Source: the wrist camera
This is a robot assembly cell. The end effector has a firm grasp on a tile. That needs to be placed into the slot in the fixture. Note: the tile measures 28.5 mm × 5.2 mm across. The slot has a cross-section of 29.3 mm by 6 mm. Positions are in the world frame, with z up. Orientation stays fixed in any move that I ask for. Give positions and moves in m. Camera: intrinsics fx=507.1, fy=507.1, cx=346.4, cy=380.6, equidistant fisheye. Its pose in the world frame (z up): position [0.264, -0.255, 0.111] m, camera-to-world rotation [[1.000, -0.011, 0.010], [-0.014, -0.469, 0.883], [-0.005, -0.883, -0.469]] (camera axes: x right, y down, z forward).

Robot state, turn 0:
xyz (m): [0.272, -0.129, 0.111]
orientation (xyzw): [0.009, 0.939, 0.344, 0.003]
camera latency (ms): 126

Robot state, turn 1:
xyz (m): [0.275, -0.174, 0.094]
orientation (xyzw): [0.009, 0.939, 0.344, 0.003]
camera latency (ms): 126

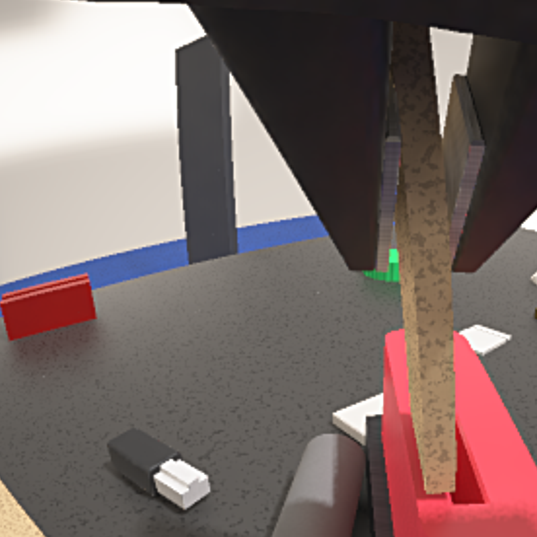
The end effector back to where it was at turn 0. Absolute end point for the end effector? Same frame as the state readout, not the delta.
[0.272, -0.129, 0.111]

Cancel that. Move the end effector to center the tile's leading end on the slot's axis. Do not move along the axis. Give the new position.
[0.280, -0.174, 0.094]

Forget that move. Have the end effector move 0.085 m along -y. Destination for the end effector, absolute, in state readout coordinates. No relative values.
[0.275, -0.259, 0.094]
